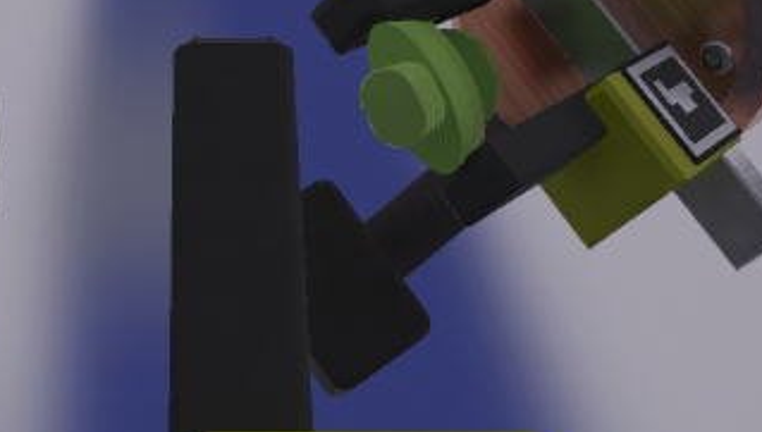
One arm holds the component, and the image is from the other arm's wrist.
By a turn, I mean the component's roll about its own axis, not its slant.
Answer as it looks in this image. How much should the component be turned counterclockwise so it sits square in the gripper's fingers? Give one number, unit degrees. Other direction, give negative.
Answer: +11
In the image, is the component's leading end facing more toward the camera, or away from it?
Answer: toward
